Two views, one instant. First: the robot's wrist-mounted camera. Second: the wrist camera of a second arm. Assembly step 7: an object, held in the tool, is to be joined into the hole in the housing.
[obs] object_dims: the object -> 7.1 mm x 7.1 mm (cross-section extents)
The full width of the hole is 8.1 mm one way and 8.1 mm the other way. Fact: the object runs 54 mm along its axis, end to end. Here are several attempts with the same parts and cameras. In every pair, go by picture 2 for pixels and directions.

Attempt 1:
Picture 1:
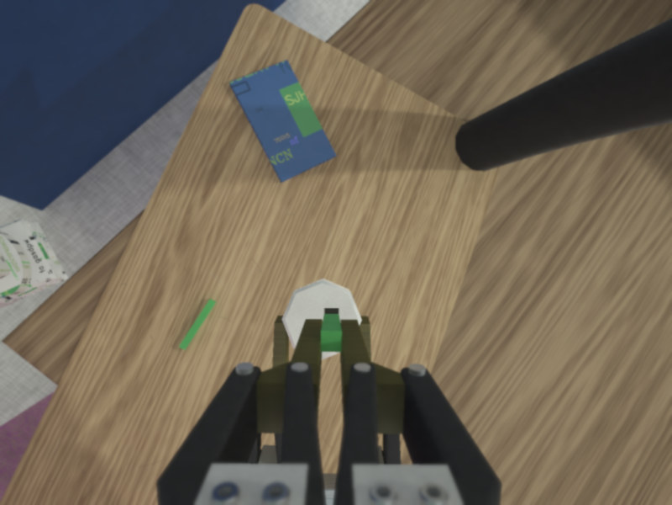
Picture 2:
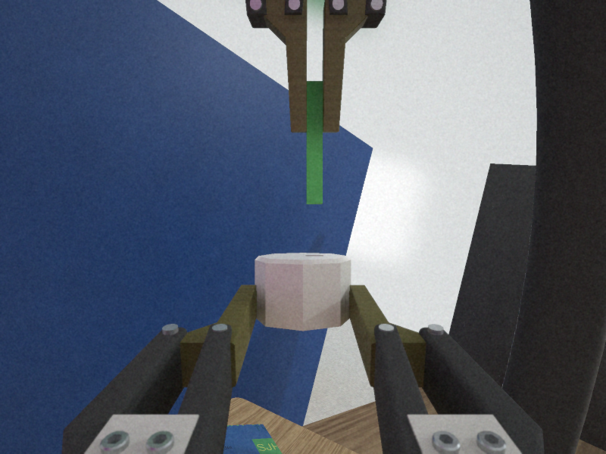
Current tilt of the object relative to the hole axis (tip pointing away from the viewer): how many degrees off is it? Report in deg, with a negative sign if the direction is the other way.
0.0
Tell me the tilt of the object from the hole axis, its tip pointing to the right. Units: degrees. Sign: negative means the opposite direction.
0.0
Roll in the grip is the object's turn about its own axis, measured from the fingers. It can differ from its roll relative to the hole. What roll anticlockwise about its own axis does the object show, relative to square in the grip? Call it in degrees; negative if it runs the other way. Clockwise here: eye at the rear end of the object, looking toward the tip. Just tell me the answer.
0.0
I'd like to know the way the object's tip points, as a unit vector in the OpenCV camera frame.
[0.00, 1.00, 0.00]

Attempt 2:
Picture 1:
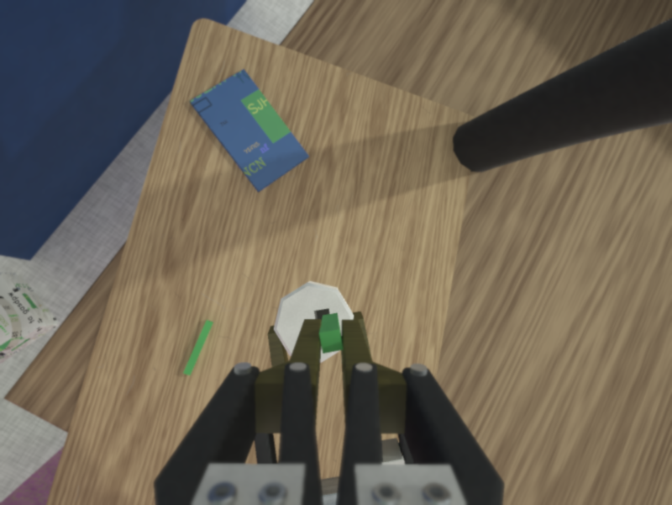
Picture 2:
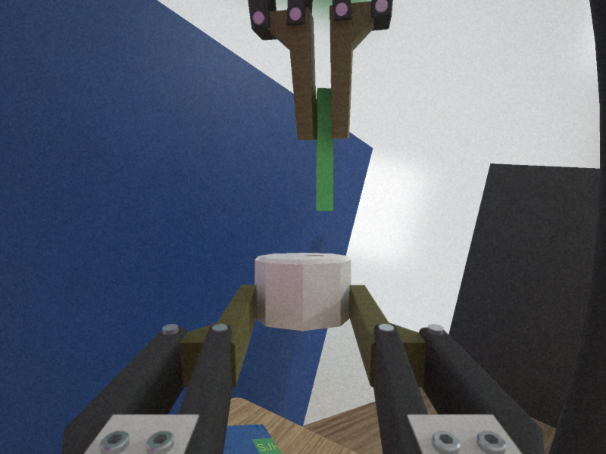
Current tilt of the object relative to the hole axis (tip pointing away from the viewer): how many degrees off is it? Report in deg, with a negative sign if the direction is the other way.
0.0
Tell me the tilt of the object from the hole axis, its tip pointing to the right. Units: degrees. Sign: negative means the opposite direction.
0.0
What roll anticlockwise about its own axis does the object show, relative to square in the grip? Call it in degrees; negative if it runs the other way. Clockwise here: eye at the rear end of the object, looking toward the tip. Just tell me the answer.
10.6
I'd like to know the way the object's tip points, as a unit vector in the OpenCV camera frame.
[0.00, 1.00, 0.00]

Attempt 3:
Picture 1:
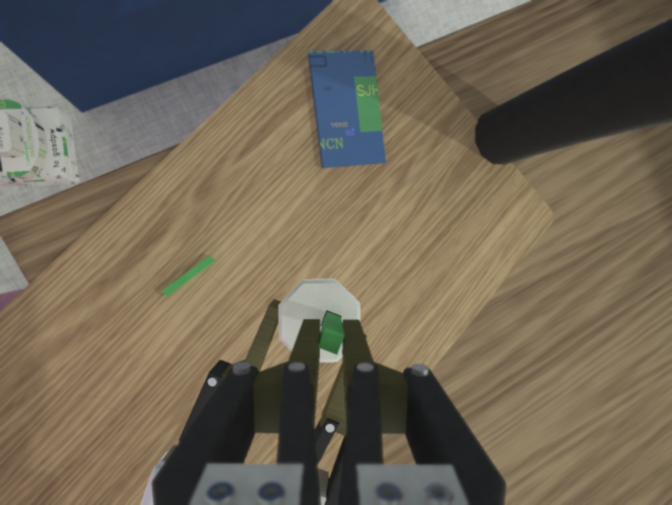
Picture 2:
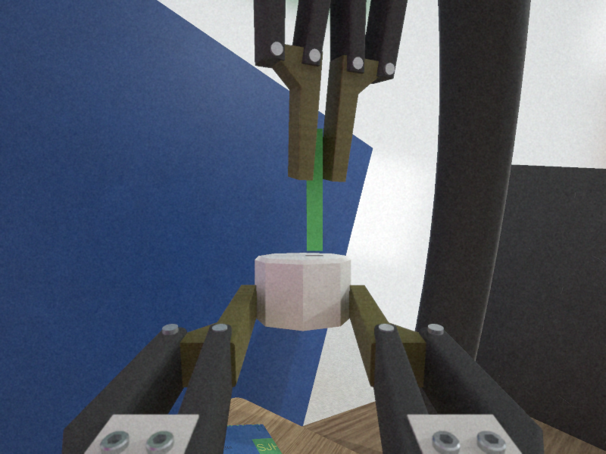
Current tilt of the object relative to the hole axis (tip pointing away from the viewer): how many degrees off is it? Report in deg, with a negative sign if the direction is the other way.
0.3
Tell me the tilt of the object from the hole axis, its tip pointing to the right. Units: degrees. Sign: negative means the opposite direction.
0.0
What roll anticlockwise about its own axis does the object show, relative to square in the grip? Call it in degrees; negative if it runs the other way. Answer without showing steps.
-20.7
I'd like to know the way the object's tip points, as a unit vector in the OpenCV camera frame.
[0.00, 1.00, 0.00]

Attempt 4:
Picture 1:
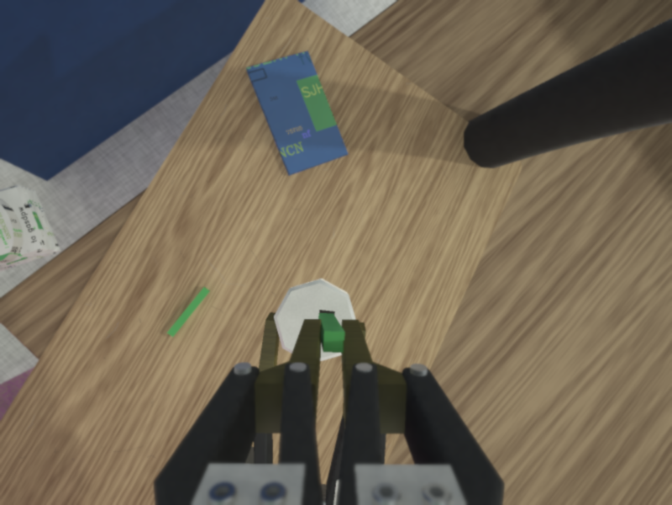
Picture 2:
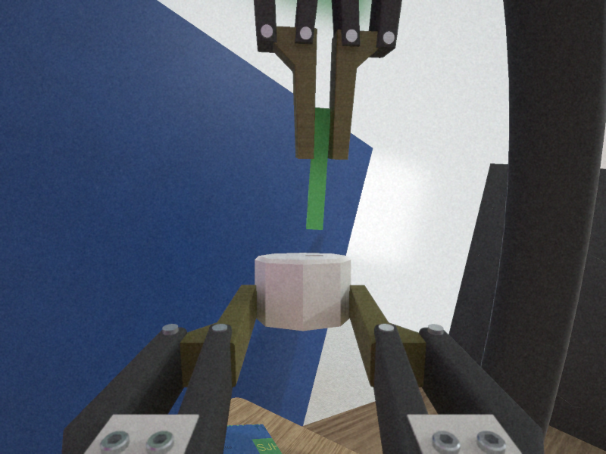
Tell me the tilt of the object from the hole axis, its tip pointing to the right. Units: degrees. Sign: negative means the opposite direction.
-3.9
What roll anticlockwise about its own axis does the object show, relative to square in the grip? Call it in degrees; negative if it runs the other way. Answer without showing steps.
-2.4
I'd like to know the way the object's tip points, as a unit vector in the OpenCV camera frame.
[-0.07, 1.00, 0.00]
